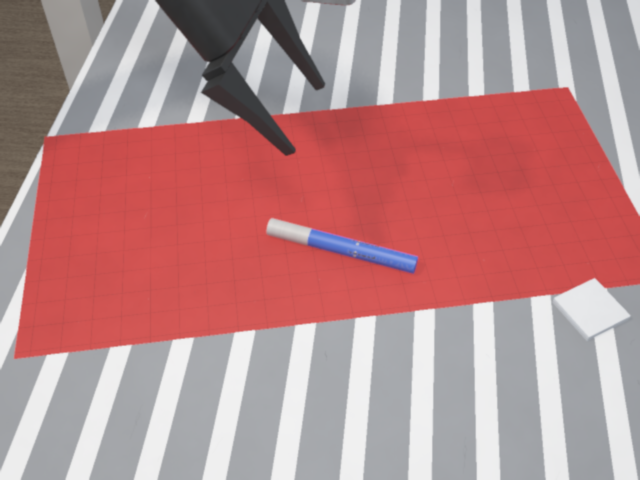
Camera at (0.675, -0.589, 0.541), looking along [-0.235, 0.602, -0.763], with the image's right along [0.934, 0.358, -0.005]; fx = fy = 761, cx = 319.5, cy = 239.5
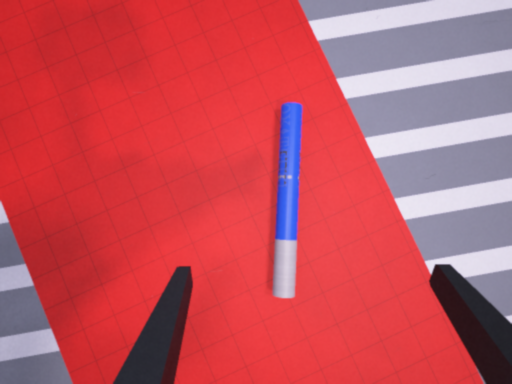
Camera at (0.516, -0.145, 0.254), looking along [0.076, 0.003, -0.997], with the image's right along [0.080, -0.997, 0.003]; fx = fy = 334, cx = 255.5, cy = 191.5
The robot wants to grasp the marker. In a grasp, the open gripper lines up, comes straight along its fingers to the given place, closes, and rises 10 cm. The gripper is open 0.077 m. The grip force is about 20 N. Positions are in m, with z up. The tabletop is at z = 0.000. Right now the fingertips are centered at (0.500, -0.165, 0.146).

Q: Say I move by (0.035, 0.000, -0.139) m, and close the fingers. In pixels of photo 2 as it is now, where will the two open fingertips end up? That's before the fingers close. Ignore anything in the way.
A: (231, 195) and (335, 194)

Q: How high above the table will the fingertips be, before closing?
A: 0.007 m

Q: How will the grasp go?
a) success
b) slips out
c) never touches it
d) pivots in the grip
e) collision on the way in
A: a
